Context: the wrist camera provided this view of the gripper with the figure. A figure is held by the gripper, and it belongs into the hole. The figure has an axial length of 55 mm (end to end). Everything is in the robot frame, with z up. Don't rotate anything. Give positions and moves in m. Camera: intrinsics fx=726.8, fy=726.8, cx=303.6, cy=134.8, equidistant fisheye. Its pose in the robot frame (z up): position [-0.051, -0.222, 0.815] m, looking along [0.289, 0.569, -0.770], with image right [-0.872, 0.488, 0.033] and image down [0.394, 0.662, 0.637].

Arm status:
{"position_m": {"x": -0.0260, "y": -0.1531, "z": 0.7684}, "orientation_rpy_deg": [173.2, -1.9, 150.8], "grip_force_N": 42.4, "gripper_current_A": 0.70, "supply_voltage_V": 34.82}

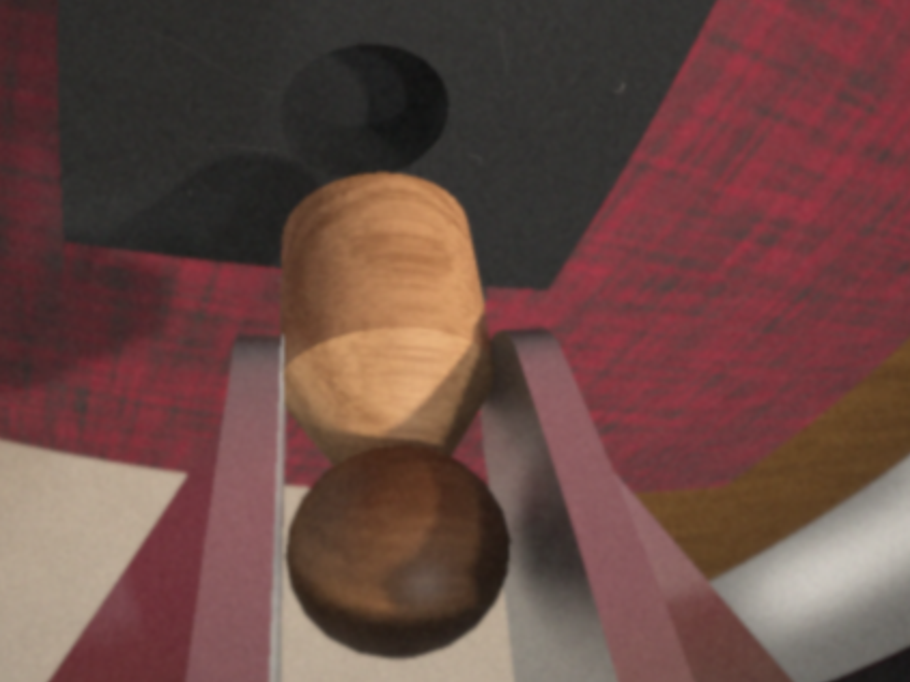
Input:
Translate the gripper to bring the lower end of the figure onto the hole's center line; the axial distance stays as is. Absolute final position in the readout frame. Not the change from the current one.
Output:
{"x": -0.0288, "y": -0.1575, "z": 0.7684}

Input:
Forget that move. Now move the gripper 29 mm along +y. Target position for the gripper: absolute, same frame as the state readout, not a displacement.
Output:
{"x": -0.0260, "y": -0.1241, "z": 0.7684}

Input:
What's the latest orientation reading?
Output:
[173.2, -1.9, 150.8]
